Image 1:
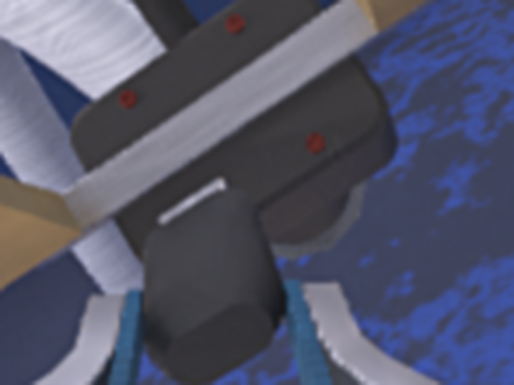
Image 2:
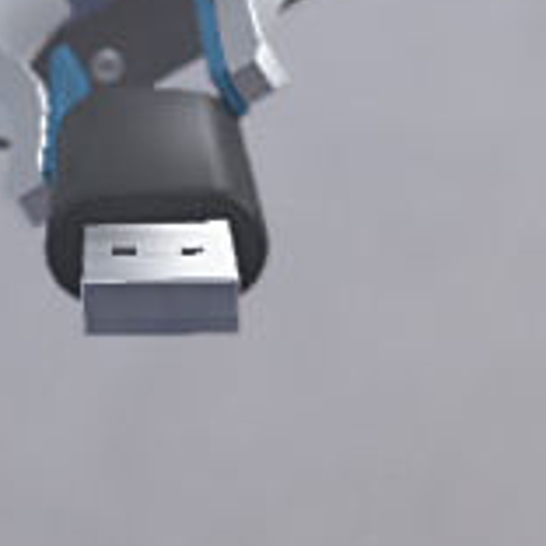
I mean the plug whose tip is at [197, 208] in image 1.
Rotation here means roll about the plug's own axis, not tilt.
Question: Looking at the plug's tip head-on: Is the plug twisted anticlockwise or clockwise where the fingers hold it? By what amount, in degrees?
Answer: Clockwise, 30°
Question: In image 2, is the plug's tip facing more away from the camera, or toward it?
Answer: Toward
